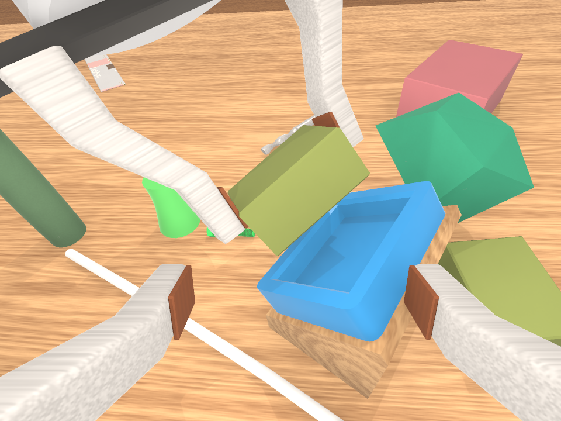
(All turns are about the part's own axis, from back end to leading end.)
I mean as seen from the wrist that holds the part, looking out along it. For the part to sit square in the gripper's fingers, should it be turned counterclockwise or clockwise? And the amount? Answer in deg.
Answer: Counterclockwise, 14°
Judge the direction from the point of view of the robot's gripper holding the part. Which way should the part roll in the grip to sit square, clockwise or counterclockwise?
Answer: Counterclockwise
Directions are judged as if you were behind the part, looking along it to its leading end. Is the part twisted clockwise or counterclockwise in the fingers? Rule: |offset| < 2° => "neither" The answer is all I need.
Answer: Clockwise
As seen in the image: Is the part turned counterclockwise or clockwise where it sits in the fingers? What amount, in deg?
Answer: Clockwise, 14°
